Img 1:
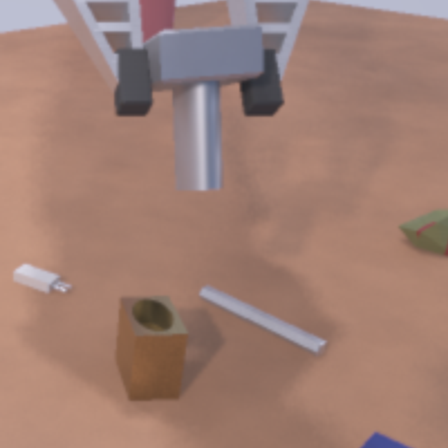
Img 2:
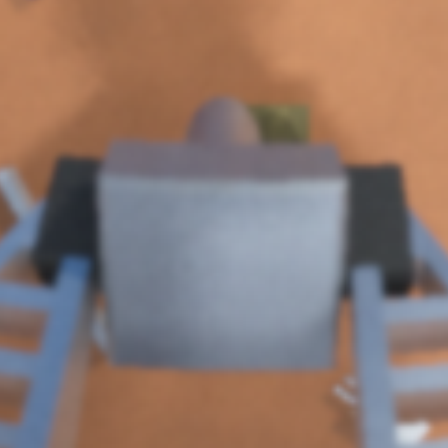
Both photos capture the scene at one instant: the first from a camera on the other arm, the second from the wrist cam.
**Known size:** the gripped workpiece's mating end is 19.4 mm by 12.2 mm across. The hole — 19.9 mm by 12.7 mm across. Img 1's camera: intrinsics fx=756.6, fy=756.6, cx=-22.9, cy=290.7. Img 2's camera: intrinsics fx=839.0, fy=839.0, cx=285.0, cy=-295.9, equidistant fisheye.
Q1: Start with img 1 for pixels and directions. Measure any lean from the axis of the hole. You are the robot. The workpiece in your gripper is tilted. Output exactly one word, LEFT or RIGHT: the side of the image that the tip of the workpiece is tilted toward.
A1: RIGHT
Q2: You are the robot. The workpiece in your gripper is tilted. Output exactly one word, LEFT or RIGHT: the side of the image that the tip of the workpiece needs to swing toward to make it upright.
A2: LEFT
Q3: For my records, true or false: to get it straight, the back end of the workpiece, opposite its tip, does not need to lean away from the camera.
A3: True
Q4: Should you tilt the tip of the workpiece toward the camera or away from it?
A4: away
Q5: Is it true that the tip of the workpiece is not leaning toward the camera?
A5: No
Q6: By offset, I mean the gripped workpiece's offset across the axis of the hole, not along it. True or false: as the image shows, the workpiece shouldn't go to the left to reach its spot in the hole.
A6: False
